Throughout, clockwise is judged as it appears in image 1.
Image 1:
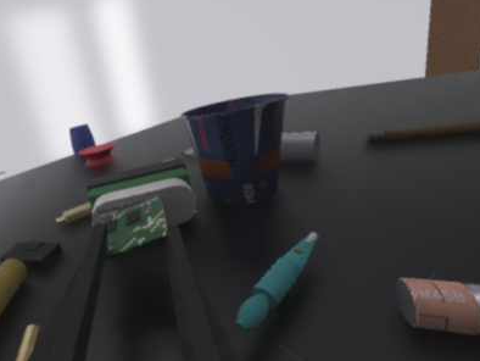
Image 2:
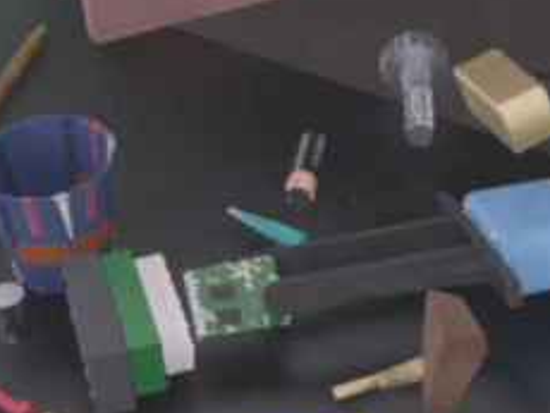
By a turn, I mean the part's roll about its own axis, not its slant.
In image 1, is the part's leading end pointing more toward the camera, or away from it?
away
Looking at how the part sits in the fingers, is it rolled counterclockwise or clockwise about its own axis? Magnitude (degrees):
25 degrees counterclockwise
